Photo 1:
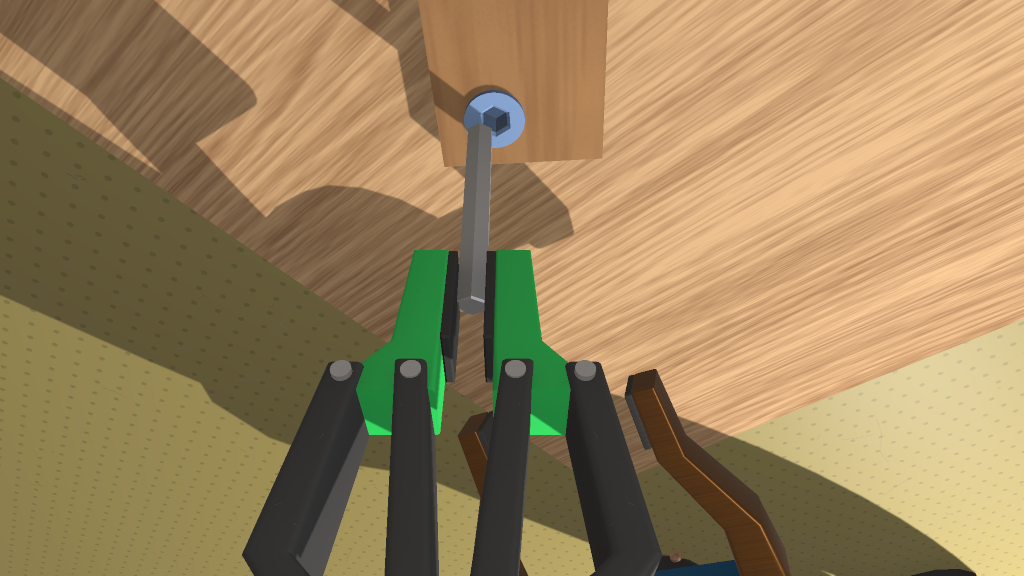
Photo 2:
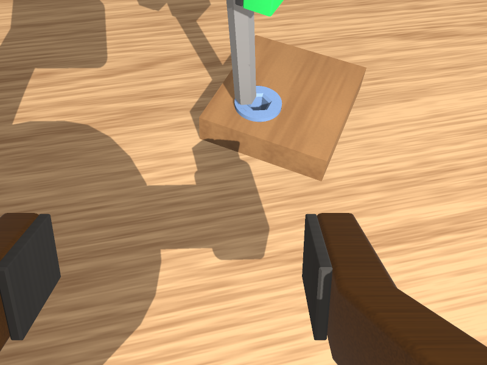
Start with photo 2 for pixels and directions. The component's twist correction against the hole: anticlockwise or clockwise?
The twist correction is anticlockwise.
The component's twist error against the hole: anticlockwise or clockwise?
The twist error is clockwise.
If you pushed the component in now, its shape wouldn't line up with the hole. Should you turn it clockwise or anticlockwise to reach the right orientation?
Turn it anticlockwise.
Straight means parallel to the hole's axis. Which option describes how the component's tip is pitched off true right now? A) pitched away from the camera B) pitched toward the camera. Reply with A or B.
A
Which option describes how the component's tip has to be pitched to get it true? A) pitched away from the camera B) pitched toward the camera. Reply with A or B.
B
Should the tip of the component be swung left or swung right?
It should be swung left.
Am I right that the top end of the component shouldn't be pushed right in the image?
No
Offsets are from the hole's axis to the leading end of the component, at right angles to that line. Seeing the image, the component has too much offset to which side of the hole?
The left
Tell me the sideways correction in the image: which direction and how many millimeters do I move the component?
Right, 5 mm
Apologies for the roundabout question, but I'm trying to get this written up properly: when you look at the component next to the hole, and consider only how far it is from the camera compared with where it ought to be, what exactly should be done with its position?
Move it farther from the camera
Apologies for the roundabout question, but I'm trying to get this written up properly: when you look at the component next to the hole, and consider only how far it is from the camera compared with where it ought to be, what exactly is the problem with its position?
It's too close to the camera
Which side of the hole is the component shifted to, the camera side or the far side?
The camera side, 1 mm.
